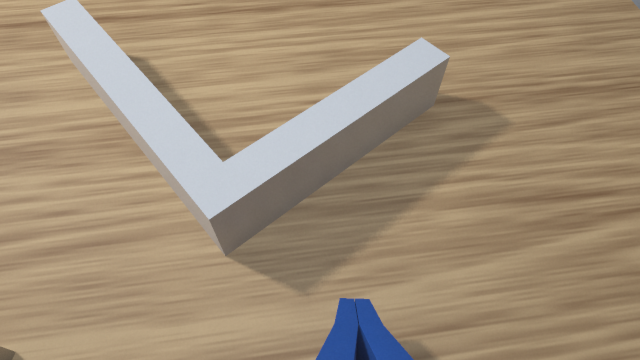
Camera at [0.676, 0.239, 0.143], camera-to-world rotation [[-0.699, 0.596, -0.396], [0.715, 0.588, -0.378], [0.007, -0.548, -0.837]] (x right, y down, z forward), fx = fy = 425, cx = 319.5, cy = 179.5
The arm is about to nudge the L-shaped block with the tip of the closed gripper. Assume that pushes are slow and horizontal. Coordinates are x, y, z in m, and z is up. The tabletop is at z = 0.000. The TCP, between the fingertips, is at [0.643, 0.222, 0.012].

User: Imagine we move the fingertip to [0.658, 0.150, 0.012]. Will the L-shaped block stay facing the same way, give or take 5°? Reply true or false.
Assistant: false

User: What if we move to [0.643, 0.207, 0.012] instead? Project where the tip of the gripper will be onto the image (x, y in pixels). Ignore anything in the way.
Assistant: [318, 284]
